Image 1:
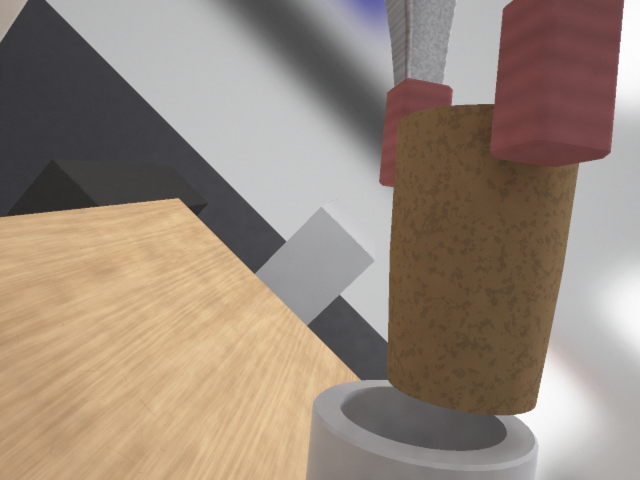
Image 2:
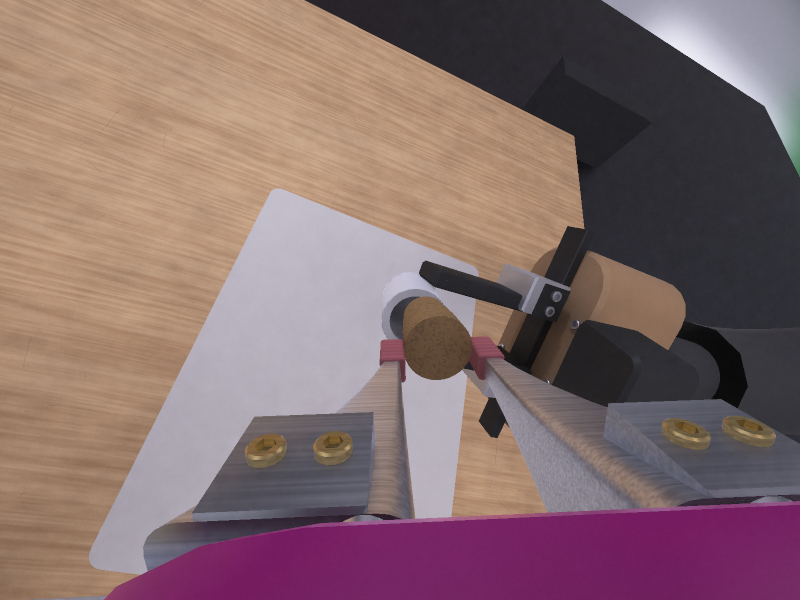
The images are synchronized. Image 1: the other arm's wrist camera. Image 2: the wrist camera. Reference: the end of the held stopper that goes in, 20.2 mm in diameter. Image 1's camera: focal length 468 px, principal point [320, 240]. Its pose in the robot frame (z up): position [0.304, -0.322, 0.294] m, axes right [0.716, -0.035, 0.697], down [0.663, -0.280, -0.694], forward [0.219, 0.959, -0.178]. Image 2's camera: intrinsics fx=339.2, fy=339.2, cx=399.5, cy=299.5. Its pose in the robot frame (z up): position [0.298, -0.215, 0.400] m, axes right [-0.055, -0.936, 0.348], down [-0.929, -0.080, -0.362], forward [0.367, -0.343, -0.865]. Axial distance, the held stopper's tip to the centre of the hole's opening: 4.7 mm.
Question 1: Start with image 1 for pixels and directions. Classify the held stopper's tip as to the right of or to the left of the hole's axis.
Right
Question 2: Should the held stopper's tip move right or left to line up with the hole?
Left
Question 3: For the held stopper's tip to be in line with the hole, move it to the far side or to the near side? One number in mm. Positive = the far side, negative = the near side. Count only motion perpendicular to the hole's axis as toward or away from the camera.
2
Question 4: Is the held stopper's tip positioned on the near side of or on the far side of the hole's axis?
Near side
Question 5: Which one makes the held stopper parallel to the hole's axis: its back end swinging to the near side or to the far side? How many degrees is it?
1° to the far side
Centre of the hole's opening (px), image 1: [420, 413]
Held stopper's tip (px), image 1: [458, 386]
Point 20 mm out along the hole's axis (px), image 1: [434, 260]
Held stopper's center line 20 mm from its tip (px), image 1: [475, 226]
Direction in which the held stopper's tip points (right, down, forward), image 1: [-0.10, 1.00, 0.02]
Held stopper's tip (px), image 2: [425, 317]
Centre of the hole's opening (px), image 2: [414, 320]
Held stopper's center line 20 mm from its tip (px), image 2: [432, 335]
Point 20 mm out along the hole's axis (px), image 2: [419, 338]
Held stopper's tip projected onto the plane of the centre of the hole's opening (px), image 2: [423, 314]
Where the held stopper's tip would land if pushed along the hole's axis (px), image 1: [454, 424]
